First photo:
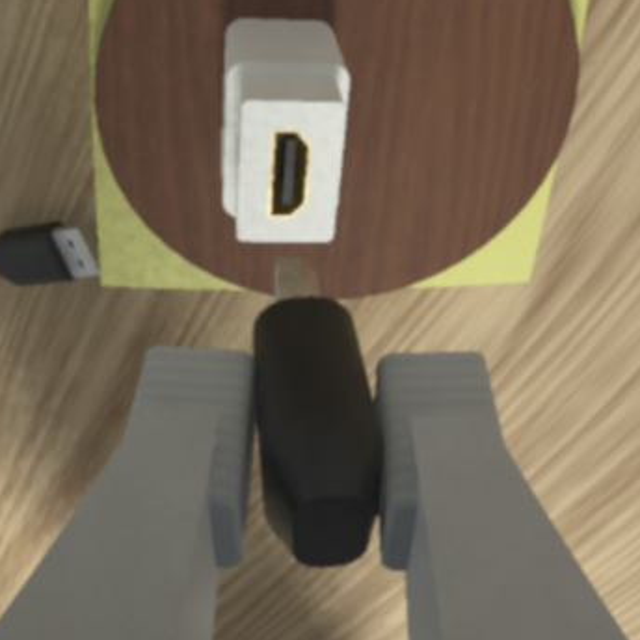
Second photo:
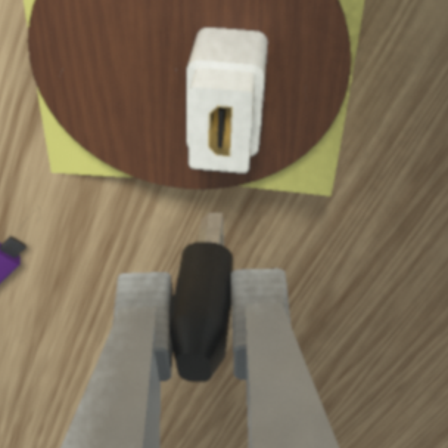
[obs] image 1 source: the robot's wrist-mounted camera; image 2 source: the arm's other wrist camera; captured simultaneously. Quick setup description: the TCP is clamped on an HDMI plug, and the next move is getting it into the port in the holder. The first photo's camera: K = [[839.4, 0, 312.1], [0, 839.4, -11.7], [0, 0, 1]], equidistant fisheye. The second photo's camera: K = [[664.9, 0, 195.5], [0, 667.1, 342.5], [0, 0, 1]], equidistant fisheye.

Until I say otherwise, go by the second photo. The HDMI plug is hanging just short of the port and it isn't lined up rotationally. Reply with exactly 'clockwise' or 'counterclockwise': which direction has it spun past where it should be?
counterclockwise
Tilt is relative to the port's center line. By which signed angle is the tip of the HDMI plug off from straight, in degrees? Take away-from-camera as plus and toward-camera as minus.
-4°
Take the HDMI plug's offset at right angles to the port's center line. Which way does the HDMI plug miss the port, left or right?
right
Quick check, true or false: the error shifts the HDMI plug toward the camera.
False
